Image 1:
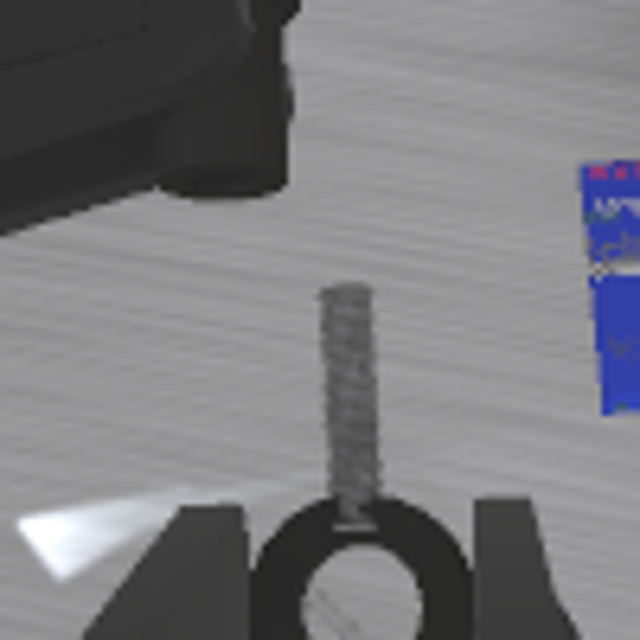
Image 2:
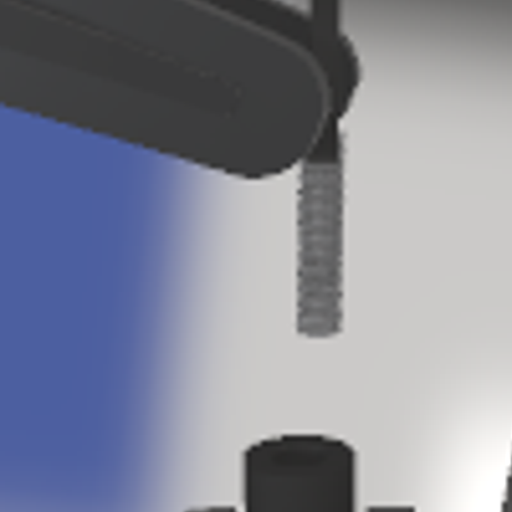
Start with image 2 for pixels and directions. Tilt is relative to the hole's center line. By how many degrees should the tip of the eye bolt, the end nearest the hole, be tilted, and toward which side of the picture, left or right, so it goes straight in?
2° to the right
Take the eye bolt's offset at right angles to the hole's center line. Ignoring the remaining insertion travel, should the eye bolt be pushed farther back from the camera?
No.
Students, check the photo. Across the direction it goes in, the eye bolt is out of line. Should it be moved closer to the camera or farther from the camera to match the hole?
Closer
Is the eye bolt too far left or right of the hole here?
right
